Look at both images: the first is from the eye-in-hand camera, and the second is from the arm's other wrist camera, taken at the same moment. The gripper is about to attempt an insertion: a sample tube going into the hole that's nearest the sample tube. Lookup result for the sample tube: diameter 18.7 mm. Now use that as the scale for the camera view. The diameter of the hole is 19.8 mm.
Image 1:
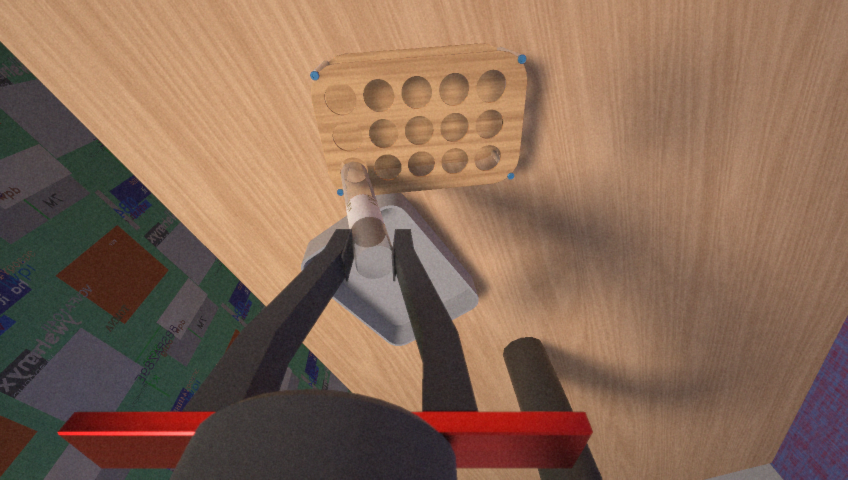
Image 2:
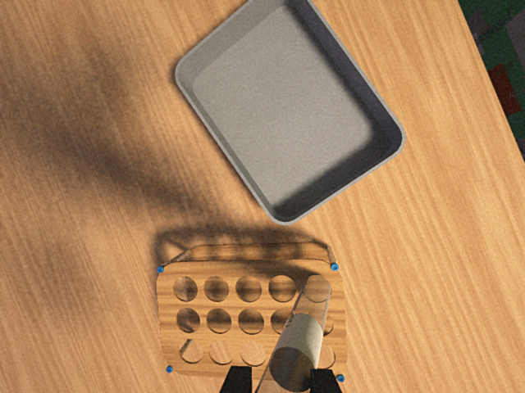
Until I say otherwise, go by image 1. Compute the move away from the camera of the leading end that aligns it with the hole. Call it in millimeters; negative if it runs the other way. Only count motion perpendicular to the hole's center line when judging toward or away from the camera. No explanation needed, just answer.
-1.5
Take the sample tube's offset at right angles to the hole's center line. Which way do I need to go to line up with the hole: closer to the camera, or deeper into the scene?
Closer to the camera.
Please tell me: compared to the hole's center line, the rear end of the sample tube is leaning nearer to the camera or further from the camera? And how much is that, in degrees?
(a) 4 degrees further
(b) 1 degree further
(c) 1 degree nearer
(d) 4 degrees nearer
d
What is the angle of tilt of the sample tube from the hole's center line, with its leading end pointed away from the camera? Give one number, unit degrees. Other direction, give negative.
+4
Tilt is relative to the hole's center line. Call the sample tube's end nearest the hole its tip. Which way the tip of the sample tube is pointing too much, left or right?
It points too much to the left.
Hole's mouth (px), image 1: [354, 170]
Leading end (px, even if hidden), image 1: [354, 173]
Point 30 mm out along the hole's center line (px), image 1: [350, 189]
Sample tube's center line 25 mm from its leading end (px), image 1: [357, 188]
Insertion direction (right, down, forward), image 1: [-0.09, -0.57, 0.82]
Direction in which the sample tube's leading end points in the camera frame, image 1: [-0.26, -0.54, 0.80]
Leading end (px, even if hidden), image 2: [317, 287]
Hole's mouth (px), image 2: [317, 289]
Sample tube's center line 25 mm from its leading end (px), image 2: [311, 304]
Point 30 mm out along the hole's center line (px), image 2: [319, 310]
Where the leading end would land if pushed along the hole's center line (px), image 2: [317, 286]
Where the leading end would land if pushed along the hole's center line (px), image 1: [354, 172]
